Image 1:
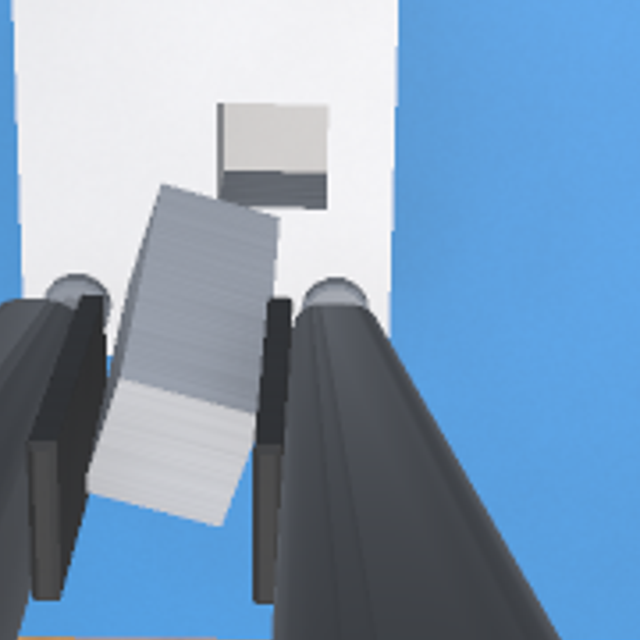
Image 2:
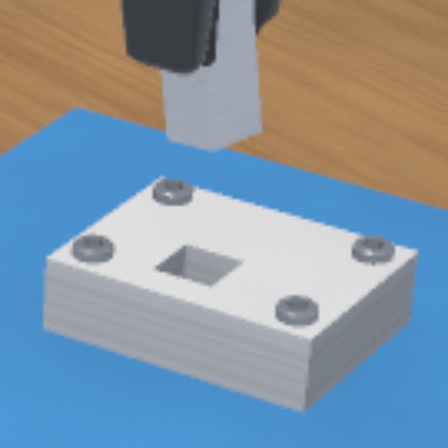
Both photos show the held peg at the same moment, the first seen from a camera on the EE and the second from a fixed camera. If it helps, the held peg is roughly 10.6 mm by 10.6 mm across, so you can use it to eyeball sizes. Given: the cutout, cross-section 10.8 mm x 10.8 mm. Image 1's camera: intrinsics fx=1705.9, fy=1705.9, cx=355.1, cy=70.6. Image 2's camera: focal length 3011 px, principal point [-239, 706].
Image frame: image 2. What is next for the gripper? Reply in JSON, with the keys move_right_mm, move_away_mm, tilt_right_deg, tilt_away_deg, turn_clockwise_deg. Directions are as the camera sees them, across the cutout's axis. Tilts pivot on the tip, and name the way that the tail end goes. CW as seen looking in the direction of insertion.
{"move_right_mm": -0.8, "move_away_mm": -5.5, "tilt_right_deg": 9, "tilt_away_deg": -5, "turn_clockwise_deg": -17}

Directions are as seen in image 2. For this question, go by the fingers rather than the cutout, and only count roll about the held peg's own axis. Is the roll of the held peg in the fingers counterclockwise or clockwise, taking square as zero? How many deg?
17 deg clockwise
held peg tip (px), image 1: [203, 250]
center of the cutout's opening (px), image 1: [272, 156]
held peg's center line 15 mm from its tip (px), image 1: [187, 350]
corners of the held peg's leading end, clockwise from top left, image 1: [161, 182], [280, 217], [244, 314], [128, 282]
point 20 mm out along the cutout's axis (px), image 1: [263, 230]
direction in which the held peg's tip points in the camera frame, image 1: [0.00, -0.44, 0.90]
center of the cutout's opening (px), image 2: [198, 265]
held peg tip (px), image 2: [214, 135]
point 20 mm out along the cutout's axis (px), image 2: [207, 151]
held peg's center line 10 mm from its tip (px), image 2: [209, 75]
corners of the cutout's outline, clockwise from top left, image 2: [152, 269], [186, 244], [244, 261], [211, 286]
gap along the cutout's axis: 20.3 mm
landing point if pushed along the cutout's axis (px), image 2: [204, 250]
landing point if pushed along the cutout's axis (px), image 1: [219, 172]
